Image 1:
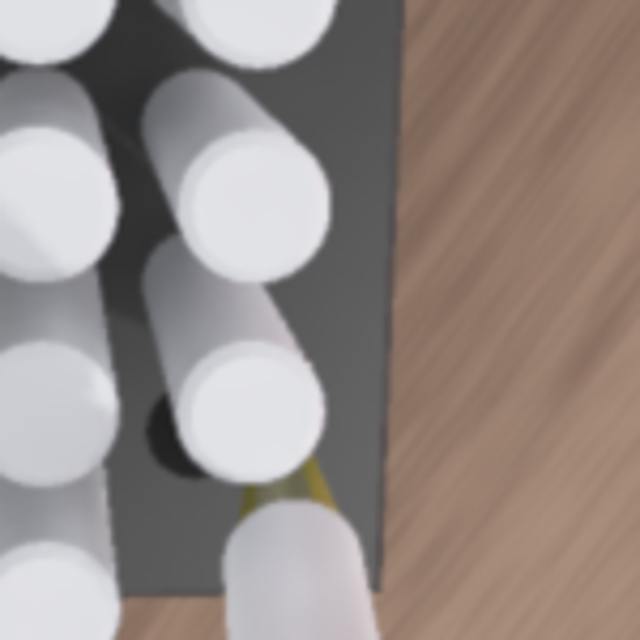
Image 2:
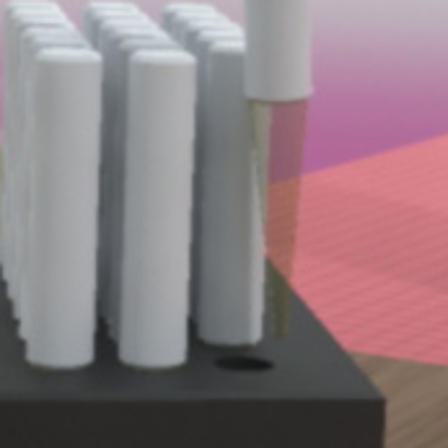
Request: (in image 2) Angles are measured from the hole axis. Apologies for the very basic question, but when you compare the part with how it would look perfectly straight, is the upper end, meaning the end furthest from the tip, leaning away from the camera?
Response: No
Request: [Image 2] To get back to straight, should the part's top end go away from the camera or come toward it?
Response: Away
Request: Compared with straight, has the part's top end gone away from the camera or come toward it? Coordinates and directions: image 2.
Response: Toward
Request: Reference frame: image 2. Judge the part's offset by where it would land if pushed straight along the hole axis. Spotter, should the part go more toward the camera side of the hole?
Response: Yes
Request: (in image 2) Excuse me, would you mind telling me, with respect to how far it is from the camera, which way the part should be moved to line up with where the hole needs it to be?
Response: Nearer the camera
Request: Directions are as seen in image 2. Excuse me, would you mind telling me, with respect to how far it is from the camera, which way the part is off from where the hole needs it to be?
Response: Too far from the camera
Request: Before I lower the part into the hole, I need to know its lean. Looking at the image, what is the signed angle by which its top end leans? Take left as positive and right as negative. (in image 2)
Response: 2.9°
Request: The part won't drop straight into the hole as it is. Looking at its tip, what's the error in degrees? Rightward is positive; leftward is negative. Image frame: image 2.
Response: +2.9°
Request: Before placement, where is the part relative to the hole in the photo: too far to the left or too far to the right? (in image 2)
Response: It's too far to the right.
